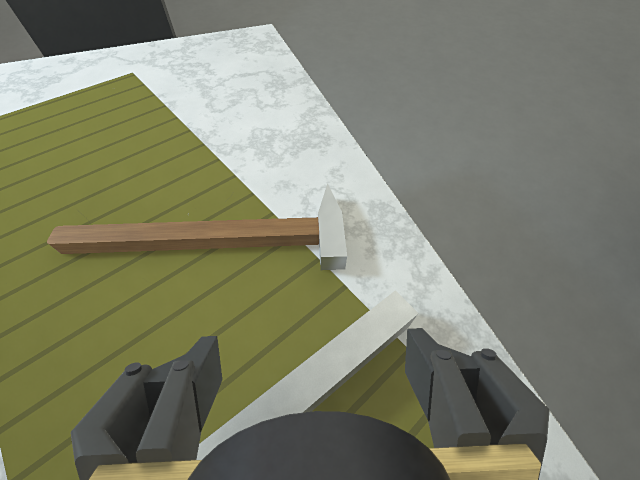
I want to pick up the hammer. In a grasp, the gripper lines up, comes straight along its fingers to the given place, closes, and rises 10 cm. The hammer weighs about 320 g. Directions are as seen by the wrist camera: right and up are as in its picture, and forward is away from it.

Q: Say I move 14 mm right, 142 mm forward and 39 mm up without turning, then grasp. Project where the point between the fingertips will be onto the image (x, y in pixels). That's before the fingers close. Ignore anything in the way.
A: (333, 248)

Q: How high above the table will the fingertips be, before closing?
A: 21 mm

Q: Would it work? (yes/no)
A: yes
